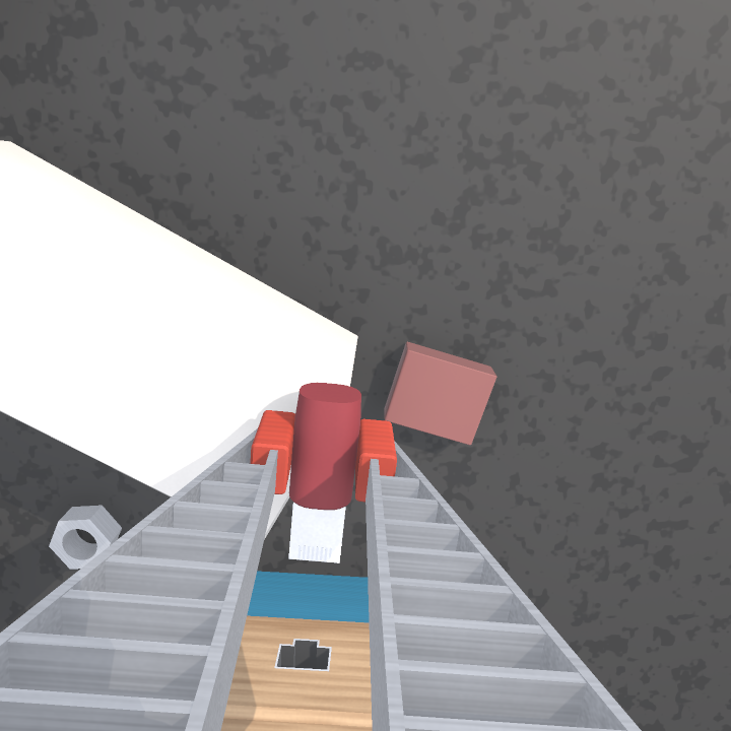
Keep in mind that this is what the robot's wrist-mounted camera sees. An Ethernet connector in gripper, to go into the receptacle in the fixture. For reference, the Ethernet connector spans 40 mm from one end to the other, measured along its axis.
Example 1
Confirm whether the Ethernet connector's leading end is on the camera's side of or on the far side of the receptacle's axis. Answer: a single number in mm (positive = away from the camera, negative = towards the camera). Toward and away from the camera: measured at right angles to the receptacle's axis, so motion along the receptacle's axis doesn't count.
-1.0
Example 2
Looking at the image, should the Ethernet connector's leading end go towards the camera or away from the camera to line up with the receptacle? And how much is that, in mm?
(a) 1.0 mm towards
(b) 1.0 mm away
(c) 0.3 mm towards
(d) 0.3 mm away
b
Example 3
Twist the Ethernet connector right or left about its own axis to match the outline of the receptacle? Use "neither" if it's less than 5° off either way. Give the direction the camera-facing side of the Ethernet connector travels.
neither
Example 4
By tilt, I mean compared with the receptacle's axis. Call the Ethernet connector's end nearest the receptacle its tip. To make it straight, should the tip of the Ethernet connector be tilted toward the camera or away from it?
The tip should be tilted 2.0° toward the camera.
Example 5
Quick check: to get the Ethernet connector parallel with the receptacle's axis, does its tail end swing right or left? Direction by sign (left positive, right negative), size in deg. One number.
+3.3
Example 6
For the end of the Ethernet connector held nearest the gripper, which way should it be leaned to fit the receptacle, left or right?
left
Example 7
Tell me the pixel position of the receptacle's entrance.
(303, 657)
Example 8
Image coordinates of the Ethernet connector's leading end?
(314, 553)
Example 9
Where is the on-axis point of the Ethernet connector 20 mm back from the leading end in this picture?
(322, 476)
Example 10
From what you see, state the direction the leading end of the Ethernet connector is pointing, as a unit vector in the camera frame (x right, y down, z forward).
[-0.11, 0.94, 0.31]
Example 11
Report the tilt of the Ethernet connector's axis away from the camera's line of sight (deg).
54.8
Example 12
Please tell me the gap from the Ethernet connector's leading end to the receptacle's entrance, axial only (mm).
30.3
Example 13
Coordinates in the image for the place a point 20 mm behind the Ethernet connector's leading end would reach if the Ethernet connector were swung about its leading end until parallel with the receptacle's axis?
(317, 475)
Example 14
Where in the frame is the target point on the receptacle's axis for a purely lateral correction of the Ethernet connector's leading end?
(306, 550)
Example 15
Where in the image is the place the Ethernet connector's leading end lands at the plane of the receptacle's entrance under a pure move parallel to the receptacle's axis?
(311, 660)
